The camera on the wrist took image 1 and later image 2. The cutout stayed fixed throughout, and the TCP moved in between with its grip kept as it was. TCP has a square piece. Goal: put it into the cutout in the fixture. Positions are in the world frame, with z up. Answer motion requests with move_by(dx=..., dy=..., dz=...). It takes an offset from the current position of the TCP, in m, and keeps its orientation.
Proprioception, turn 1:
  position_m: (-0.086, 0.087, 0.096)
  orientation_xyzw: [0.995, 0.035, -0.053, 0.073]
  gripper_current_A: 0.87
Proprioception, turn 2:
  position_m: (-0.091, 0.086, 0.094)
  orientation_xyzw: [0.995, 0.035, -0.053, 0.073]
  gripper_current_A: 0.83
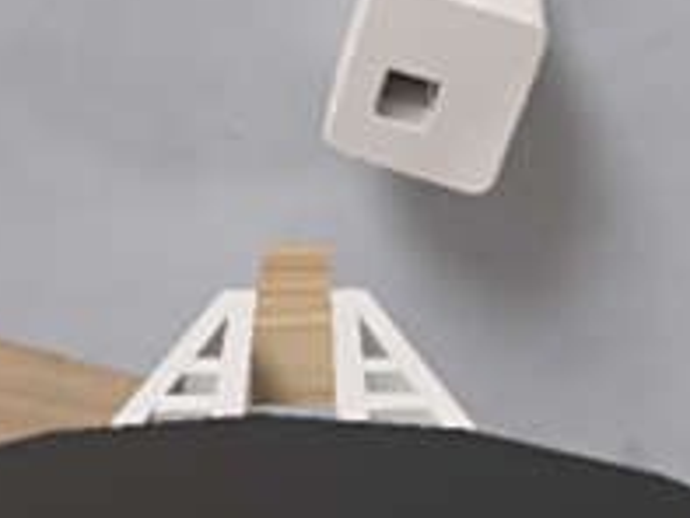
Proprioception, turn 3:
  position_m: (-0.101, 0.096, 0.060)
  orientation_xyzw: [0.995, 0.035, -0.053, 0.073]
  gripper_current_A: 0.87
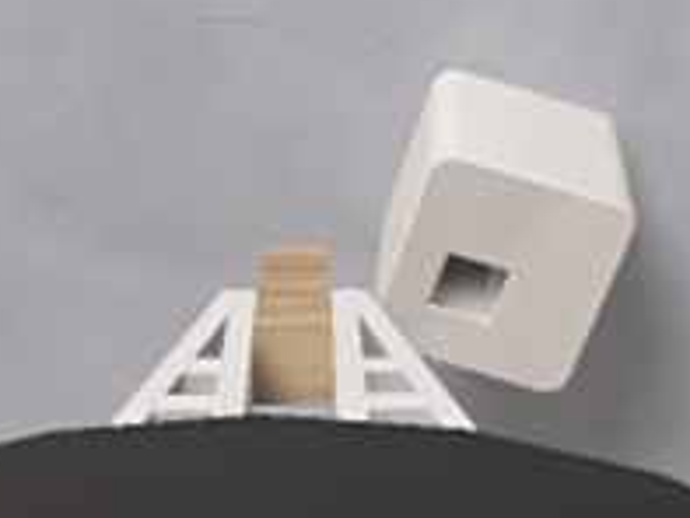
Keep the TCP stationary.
move_by(dx=0.000, dy=0.000, dz=0.000)

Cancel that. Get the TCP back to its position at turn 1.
move_by(dx=0.015, dy=-0.009, dz=0.036)
